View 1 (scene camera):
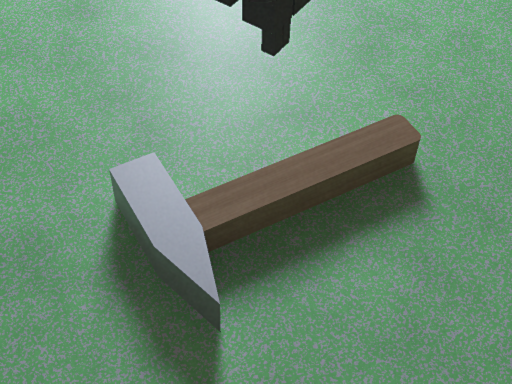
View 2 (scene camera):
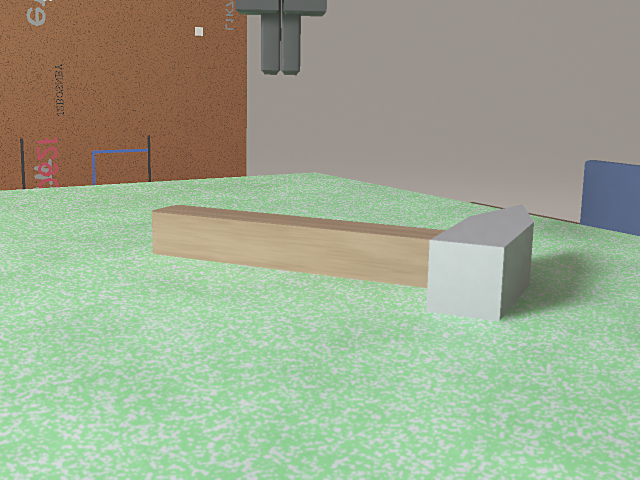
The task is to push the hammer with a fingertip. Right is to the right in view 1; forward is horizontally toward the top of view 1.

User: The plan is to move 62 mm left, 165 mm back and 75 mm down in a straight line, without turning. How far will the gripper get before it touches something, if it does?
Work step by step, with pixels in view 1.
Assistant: Path of the gripper's tip: (275, 48) to (156, 358)
Height above the table: 97 mm to 22 mm
Nothing is in the way.
Answer: All the way
